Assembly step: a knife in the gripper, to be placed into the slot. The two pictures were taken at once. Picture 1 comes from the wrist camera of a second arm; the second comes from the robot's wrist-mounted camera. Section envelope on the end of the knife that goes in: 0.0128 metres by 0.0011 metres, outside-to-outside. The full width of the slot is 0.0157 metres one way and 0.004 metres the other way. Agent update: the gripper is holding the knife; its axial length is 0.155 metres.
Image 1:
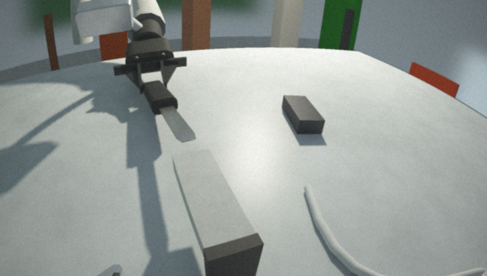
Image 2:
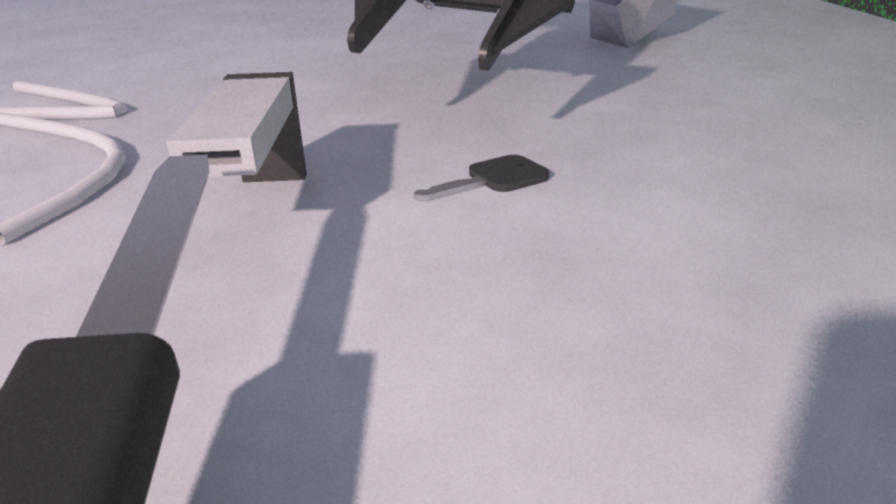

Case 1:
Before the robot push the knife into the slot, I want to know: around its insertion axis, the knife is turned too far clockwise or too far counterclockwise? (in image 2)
Too far clockwise
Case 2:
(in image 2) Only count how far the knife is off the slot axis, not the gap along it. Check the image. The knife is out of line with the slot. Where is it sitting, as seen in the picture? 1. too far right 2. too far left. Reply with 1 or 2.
2
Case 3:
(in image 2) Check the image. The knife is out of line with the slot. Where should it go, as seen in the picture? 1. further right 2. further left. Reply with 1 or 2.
1
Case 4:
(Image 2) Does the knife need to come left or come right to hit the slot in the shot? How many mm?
Right, 1.9 mm
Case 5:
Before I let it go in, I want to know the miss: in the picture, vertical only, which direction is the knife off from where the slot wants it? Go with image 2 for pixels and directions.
Up
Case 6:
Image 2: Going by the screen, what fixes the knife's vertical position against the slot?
Bring it lower
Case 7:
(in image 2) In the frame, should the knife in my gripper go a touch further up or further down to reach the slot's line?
down
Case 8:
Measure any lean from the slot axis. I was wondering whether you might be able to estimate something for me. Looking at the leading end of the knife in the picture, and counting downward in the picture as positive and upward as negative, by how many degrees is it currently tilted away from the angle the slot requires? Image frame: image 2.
-7°
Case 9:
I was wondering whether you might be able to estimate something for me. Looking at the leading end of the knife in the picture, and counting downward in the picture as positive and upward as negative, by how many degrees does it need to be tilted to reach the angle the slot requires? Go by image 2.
+7°
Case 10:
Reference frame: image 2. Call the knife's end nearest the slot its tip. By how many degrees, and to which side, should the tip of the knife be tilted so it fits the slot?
4° to the right
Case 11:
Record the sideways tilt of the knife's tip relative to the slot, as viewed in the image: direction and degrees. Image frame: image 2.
Left, 4°
